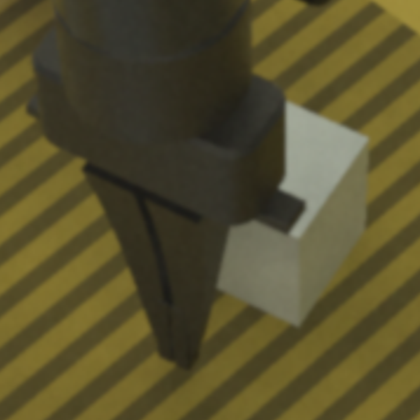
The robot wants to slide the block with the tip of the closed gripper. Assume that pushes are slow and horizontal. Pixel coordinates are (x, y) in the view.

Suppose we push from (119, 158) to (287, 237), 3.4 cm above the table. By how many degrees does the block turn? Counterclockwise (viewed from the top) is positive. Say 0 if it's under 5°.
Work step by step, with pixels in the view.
In the view, it goes mostly right.
The center of mass is at (286, 212). Projected to the push's height, it's at (286, 205).
The push's line passes below the center of mass.
Pushing right, below the center of mass, turns it counterclockwise.
Answer: 50
